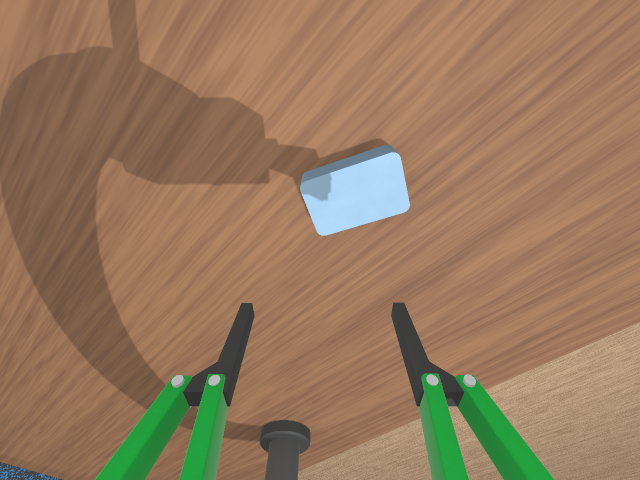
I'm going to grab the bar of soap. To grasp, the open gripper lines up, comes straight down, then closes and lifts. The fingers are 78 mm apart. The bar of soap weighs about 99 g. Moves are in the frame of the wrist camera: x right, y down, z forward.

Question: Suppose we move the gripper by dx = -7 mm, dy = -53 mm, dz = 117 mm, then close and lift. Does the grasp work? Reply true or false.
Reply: false

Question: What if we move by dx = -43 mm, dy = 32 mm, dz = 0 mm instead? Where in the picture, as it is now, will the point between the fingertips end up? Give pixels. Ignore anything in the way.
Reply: (246, 366)

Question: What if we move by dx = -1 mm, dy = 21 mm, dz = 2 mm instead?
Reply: (320, 345)
